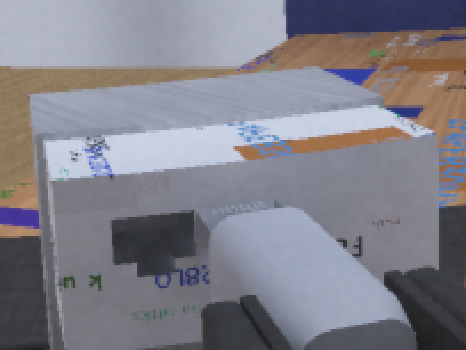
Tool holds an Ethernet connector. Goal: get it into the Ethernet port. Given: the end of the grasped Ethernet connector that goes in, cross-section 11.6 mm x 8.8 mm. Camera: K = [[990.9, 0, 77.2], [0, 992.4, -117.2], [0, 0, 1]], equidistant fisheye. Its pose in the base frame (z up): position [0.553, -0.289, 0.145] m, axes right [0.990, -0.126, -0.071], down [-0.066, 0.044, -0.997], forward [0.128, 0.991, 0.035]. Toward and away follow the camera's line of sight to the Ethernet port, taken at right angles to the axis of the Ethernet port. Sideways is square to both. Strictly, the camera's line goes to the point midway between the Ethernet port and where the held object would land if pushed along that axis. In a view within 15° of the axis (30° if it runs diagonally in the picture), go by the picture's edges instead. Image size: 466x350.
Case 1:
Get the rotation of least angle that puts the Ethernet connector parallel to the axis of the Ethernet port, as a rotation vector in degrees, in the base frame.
[0, 0, 0]
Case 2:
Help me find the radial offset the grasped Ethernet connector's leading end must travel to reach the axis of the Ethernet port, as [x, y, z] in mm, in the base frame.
[-11.6, 0.6, -1.2]
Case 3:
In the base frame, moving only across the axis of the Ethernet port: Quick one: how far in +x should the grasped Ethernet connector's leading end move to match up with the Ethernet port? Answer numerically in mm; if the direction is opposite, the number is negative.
-11.6
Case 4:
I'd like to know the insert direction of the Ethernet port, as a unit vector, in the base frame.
[0.05, 1.00, 0.00]
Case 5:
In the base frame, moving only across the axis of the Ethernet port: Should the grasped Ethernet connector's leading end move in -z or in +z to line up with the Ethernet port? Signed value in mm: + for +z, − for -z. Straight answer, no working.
-1.2
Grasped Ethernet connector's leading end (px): [235, 225]
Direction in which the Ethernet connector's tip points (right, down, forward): [-0.08, 0.04, 1.00]
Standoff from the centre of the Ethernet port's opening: 2.1 mm
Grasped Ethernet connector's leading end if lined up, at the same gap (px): [156, 242]
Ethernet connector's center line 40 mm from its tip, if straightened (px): [320, 332]
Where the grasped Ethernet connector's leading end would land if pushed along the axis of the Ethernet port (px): [232, 221]
